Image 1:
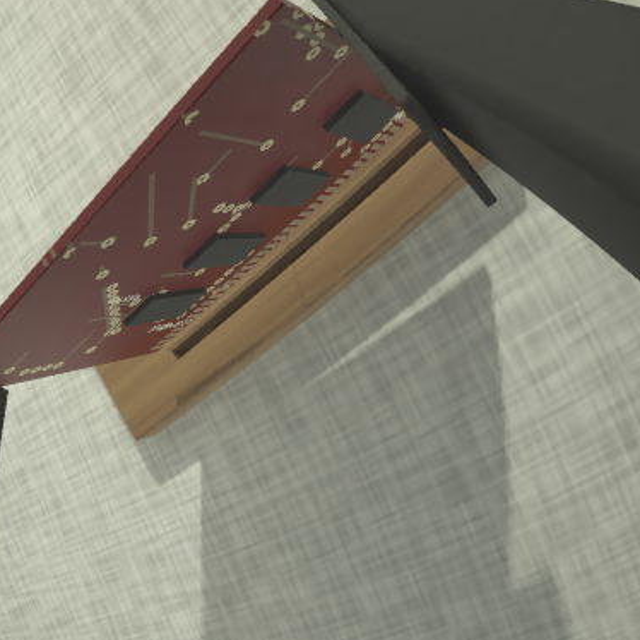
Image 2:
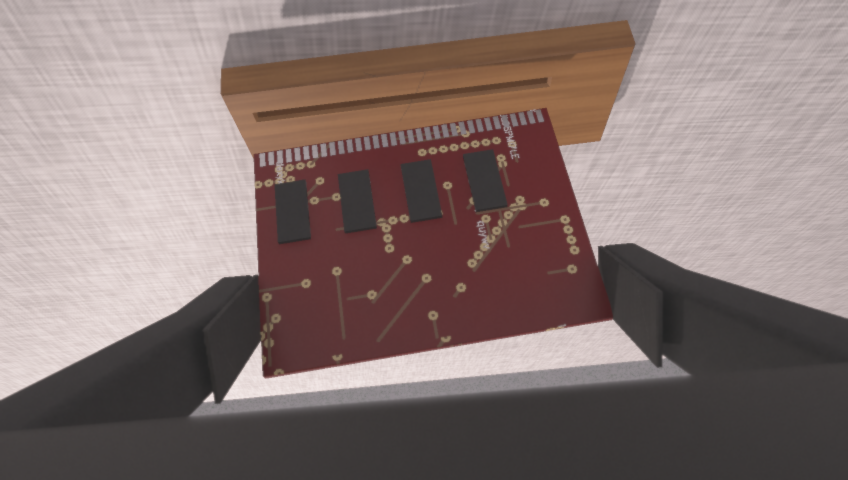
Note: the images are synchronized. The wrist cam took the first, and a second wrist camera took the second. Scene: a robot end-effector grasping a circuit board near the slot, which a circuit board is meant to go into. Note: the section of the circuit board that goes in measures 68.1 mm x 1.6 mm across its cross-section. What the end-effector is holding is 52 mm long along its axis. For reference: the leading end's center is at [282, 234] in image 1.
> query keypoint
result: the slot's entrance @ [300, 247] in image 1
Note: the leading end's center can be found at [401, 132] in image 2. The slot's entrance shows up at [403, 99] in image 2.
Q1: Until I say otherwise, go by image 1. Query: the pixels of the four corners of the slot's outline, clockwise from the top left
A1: [172, 349], [438, 113], [447, 123], [177, 358]
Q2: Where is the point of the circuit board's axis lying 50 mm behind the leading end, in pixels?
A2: [79, 239]
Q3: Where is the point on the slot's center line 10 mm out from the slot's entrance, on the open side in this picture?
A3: [276, 245]
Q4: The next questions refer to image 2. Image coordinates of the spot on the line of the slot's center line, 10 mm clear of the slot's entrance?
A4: [407, 134]
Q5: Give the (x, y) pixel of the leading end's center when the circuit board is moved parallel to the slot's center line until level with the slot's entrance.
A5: [397, 104]
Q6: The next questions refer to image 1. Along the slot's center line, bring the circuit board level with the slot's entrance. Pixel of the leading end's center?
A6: [302, 235]
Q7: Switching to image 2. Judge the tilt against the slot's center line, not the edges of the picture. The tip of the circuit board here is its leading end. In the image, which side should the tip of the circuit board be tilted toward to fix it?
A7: Right
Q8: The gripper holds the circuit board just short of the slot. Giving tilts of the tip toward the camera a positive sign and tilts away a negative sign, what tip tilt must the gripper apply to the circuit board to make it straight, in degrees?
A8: +2°
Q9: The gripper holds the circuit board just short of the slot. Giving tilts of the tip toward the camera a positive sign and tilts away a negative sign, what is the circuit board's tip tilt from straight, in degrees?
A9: -2°
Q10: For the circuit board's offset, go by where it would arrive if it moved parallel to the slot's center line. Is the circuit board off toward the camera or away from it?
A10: away
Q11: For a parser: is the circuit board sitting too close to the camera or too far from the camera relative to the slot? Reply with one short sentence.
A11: It is too far from the camera.
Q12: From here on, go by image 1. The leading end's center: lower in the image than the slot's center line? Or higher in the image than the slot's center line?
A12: higher
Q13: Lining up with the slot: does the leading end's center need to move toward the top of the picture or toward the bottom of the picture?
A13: down
